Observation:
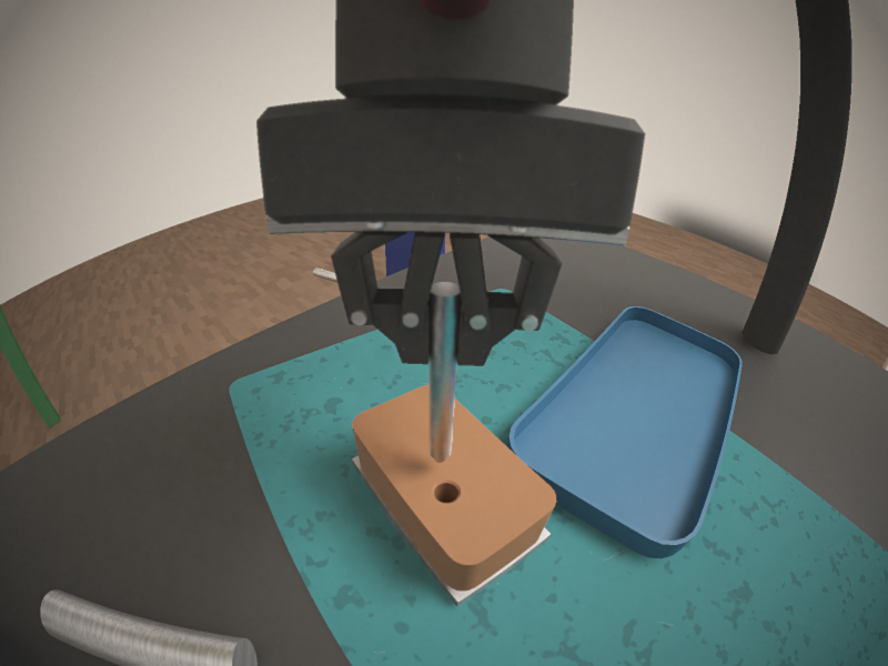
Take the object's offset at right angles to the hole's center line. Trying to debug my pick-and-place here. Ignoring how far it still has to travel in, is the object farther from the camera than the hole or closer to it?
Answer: Farther
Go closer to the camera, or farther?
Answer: Closer.
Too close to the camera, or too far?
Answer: Too far.
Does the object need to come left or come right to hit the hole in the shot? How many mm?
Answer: Right, 3.2 mm
